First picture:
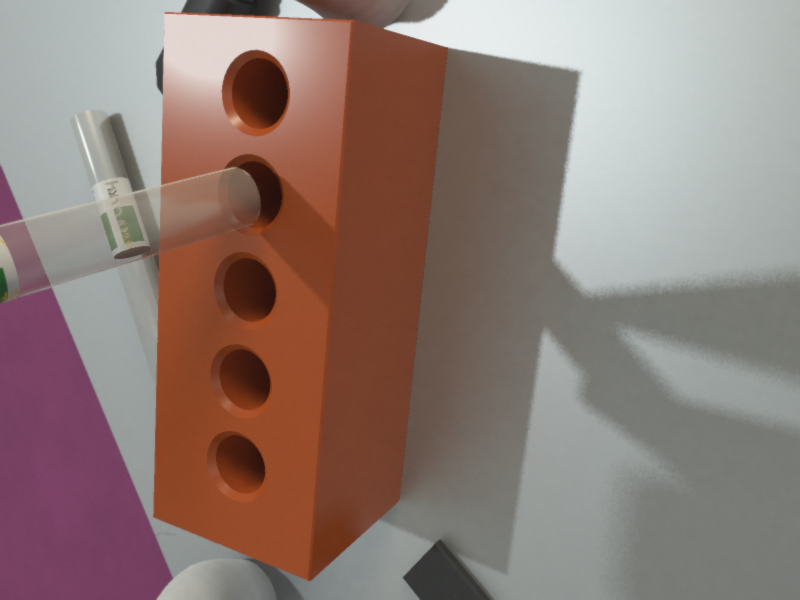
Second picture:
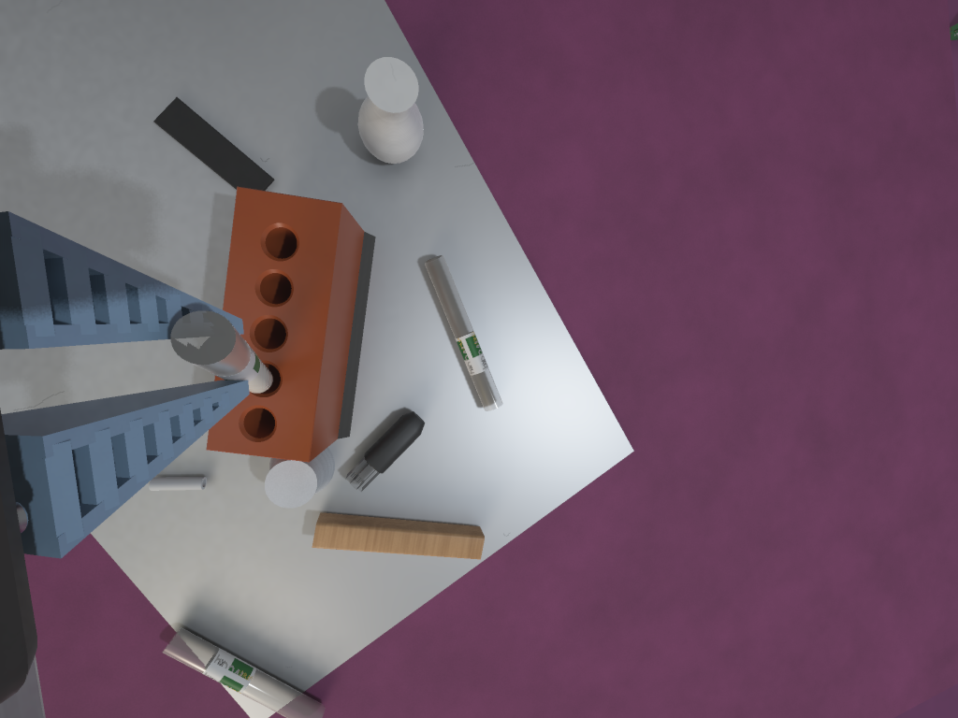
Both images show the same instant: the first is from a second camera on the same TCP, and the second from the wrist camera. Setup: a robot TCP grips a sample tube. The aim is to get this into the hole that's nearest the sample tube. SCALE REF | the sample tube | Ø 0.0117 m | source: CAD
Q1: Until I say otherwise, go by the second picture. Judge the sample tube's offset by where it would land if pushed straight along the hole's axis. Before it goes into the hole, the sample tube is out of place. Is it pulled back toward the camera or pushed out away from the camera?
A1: Pushed out
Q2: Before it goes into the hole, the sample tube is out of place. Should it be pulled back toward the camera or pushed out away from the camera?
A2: Pulled back
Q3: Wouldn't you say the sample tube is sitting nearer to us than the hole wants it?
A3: No
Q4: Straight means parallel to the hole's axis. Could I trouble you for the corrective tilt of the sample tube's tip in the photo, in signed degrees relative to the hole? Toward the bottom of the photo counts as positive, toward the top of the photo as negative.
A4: -7°
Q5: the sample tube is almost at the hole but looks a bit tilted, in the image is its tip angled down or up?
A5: its tip is angled down.
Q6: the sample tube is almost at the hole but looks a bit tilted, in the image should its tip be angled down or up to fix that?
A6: its tip should be angled up.
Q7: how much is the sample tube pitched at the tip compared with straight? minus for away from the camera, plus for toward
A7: -21°
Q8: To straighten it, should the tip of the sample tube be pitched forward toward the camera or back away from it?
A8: The tip should be pitched forward toward the camera.
